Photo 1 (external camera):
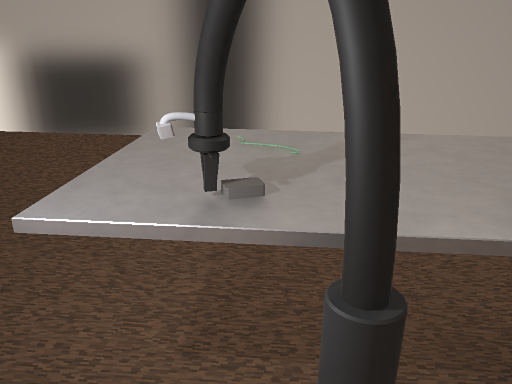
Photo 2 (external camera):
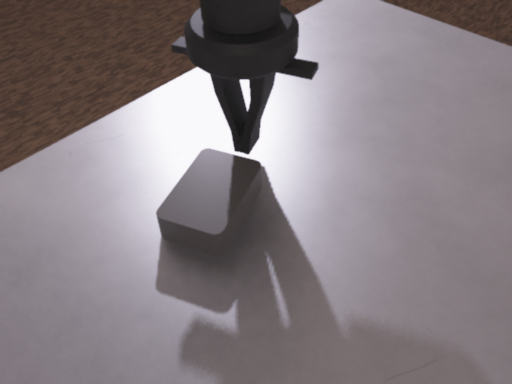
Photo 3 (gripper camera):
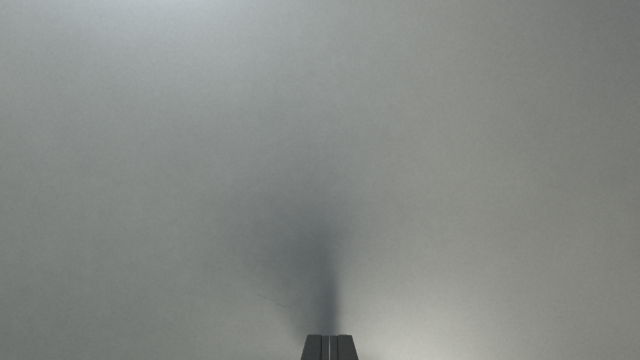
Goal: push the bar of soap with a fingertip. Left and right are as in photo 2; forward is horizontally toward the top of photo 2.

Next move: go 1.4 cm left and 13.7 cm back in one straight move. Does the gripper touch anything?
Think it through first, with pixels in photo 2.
Path of the gripper's tip: (247, 144) to (222, 284)
Height above the table: 1.3 cm to 1.3 cm
After 1.5 cm, a finger hits the bar of soap at (235, 164).
Answer: Yes
